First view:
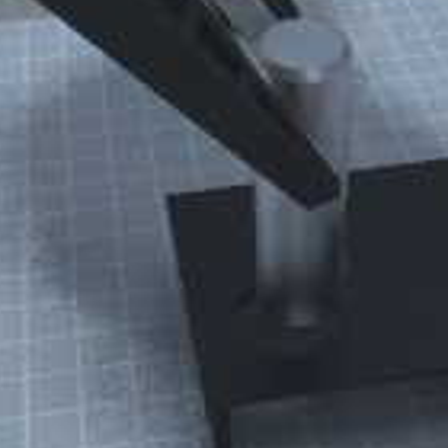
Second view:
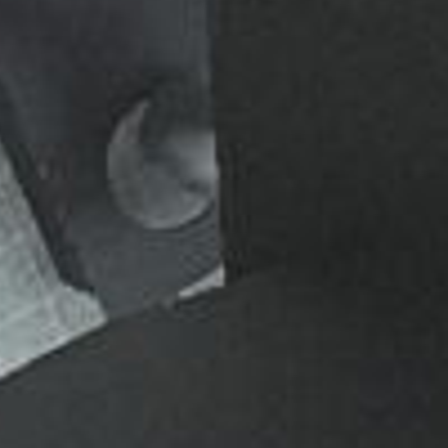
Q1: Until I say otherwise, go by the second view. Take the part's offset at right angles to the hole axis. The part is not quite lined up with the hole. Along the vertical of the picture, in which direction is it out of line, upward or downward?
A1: Upward

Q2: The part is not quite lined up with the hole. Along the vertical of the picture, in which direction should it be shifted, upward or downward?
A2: Downward

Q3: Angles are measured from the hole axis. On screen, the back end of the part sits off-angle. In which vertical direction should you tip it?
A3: Up

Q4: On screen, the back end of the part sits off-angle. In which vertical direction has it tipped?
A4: Down

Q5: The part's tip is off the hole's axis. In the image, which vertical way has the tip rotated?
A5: Up

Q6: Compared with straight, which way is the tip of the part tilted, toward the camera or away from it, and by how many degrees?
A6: Toward the camera, 4.4°
